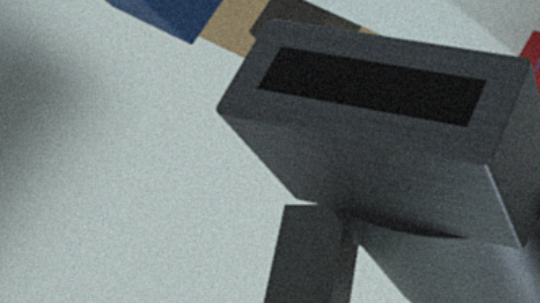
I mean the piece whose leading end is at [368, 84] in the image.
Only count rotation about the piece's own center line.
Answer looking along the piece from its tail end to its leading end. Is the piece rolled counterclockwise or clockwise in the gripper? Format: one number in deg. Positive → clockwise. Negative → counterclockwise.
-17.0
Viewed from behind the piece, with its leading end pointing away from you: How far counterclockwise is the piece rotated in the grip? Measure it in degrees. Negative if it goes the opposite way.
17.0
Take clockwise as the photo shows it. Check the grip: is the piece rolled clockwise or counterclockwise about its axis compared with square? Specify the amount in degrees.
clockwise, 17.0 deg
